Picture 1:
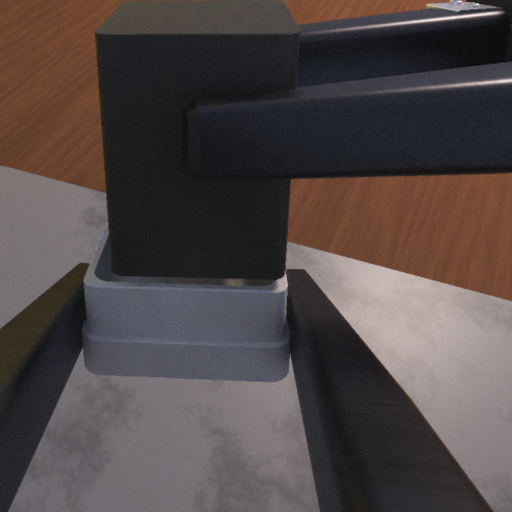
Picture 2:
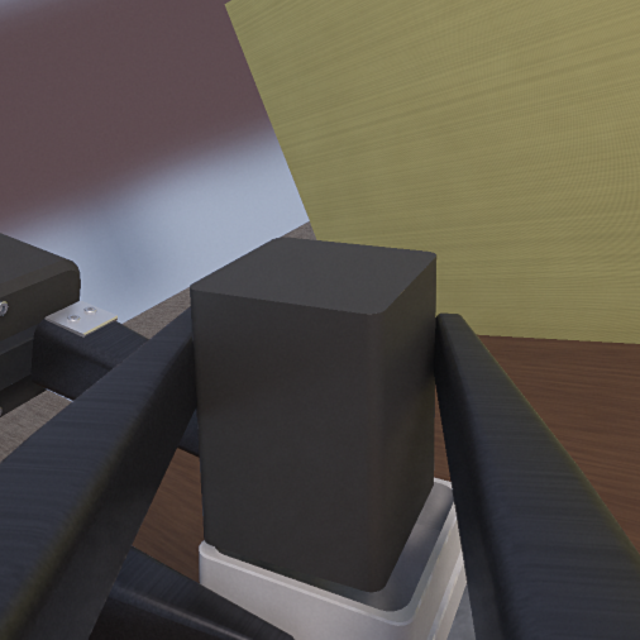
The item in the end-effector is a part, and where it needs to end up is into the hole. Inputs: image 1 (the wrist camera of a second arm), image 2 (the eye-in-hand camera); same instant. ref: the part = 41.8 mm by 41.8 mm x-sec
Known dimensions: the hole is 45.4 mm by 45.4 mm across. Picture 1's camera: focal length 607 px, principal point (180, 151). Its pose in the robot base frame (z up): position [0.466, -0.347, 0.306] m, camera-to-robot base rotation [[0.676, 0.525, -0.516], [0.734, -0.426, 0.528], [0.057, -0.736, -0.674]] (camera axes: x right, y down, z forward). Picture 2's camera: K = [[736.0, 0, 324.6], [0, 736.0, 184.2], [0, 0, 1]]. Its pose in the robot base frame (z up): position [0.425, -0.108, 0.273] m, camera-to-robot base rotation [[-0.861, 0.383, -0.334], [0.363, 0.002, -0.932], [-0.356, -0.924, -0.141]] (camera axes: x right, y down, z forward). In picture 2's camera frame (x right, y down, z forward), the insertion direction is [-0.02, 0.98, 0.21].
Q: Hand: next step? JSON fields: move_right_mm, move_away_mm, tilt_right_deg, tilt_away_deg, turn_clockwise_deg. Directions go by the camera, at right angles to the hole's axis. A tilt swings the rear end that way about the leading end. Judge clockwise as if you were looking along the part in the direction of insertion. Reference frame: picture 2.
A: {"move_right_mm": 3.7, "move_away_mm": 1.7, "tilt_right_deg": 2, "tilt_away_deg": -1, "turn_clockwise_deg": 1}
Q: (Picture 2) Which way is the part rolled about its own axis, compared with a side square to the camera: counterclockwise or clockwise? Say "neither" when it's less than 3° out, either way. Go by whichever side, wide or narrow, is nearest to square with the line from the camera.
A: clockwise
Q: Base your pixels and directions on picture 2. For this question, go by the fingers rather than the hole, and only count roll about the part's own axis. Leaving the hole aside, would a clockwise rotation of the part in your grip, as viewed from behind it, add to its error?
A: Yes
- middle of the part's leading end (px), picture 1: (200, 232)
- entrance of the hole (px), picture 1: (189, 238)
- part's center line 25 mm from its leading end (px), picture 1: (199, 146)
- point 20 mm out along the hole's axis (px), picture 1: (189, 170)
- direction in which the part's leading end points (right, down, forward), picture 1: [0.02, 0.92, 0.39]
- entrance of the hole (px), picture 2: (340, 516)
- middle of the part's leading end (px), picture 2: (325, 508)
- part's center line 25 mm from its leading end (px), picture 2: (322, 408)
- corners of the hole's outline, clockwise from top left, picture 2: (296, 444), (459, 488), (403, 618), (205, 548)
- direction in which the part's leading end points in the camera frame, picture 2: [0.02, 0.98, 0.20]
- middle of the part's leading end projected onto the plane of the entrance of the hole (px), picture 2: (324, 520)
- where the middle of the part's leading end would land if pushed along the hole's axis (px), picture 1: (200, 243)
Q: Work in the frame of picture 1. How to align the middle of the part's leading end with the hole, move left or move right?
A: left
